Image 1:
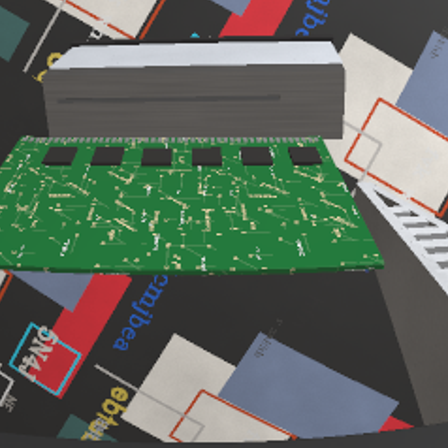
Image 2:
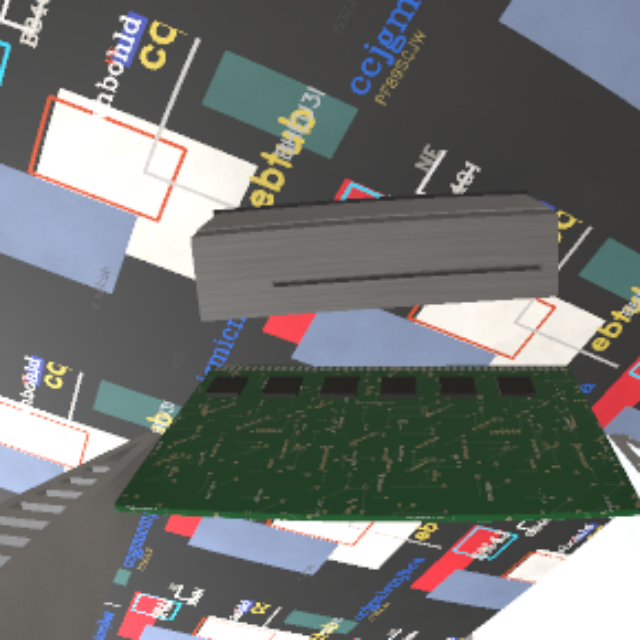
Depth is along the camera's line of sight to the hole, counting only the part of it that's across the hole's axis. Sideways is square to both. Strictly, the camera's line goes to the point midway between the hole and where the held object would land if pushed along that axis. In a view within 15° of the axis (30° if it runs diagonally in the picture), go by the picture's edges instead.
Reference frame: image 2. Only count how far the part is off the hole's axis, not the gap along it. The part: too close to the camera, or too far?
Too far

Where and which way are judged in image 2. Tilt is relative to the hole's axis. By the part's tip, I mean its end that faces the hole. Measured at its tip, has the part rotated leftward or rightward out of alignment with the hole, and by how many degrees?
Rightward, 5°

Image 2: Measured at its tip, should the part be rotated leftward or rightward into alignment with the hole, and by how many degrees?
Leftward, 5°

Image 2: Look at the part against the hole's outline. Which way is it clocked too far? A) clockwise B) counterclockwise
A

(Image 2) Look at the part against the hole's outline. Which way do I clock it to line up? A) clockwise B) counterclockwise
B

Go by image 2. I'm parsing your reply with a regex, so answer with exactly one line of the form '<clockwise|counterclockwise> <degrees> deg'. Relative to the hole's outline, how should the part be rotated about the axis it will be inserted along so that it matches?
counterclockwise 2 deg

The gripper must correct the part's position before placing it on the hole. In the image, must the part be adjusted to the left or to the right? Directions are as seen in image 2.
To the right
